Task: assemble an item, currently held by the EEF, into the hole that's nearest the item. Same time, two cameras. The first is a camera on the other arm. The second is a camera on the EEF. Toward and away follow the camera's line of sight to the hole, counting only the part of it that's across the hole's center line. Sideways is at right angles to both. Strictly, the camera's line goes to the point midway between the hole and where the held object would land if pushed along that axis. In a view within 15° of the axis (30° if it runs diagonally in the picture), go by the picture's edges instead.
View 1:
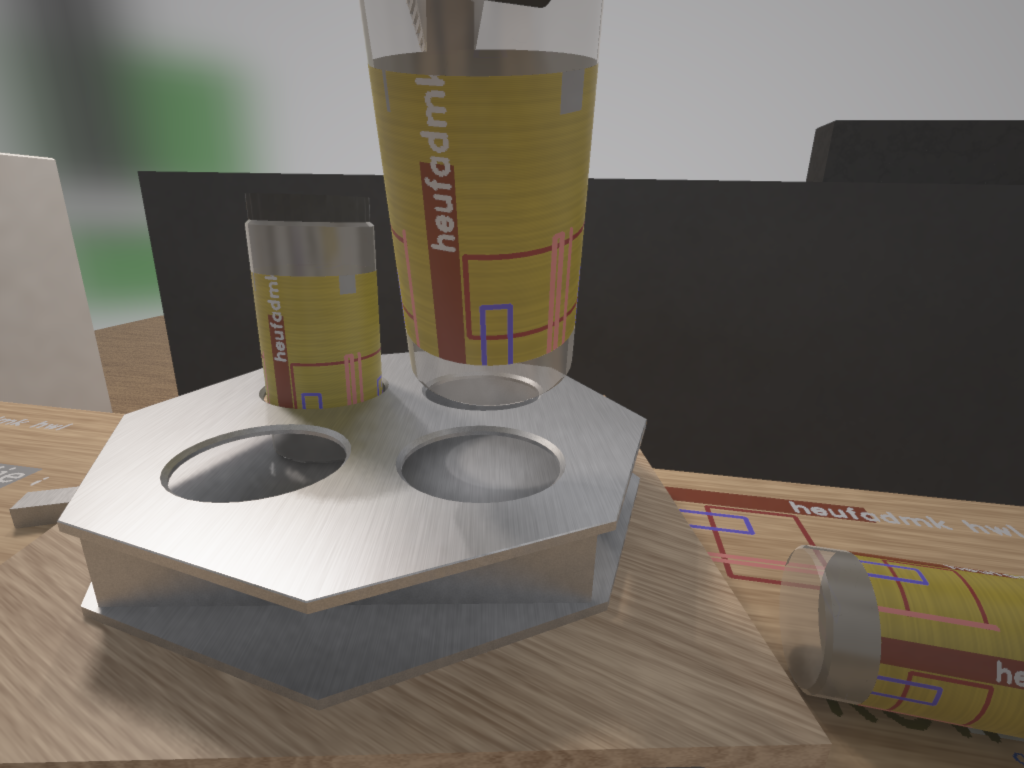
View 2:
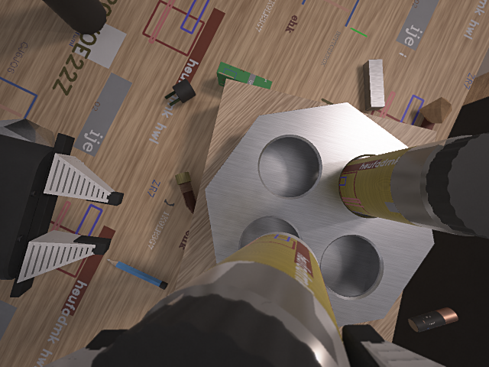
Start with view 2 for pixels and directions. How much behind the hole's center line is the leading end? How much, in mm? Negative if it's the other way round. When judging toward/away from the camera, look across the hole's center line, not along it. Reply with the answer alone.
3.2
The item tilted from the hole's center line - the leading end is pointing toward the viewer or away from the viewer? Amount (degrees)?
15° away
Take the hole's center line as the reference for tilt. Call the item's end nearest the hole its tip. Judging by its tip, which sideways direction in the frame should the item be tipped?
Left
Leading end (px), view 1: (491,358)
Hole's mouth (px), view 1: (481,458)
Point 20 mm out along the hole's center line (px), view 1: (482,413)
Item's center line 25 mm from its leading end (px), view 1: (490,301)
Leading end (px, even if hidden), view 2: (280,269)
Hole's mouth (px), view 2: (271,248)
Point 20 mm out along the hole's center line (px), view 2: (274,255)
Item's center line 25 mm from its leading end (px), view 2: (276,280)
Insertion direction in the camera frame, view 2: [-0.03, 0.02, 1.00]
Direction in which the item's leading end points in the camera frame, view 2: [0.29, 0.13, 0.95]
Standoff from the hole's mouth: 42.9 mm
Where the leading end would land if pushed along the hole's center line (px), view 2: (271,252)
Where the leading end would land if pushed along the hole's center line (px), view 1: (490,457)
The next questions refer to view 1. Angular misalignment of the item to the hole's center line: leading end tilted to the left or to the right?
Right
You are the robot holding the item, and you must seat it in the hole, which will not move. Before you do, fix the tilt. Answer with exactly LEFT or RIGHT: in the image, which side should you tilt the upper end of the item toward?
RIGHT
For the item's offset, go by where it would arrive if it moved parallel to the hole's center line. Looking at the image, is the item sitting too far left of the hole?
No
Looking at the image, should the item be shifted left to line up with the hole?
Yes
